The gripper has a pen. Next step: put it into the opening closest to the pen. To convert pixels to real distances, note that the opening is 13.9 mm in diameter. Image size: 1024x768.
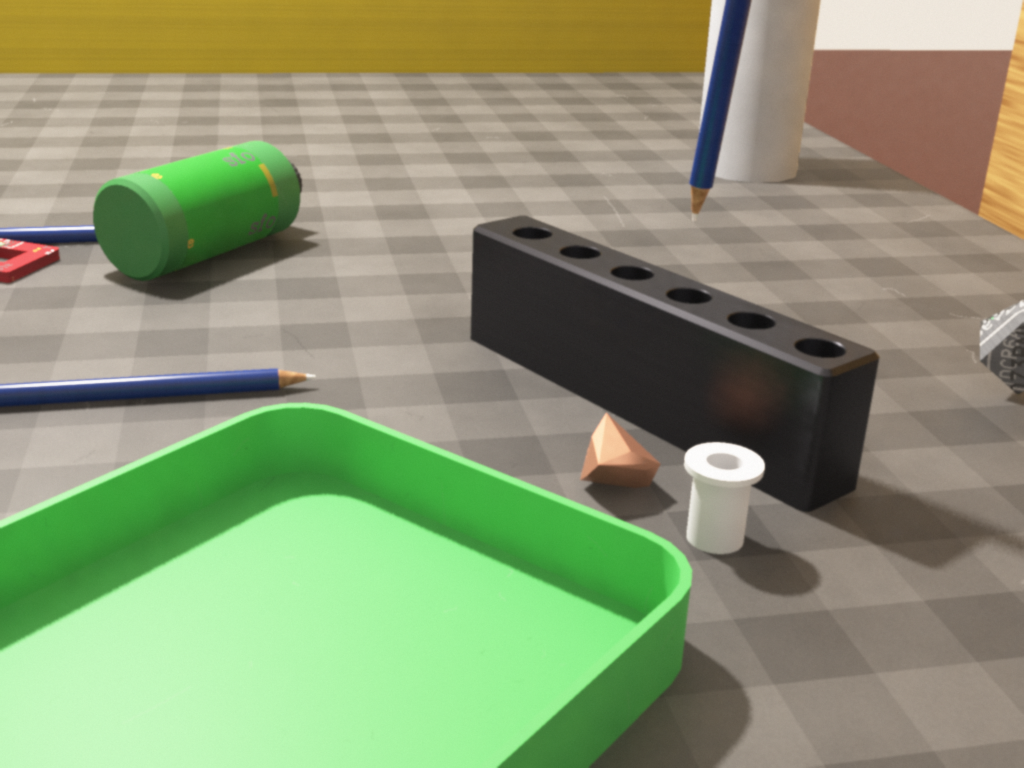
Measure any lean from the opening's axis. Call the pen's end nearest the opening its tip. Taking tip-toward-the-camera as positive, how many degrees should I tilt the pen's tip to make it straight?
5 degrees
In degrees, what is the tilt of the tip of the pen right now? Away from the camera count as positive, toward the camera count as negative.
+5°
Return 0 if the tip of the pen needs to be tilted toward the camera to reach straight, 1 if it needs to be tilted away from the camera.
0
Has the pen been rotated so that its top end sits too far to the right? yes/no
yes
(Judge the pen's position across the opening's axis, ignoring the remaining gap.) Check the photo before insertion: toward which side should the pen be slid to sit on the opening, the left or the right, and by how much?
The right, 1 mm
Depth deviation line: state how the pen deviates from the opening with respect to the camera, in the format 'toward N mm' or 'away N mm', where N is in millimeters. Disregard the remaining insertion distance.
away 8 mm
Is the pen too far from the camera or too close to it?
Too far from the camera, by 8 mm.
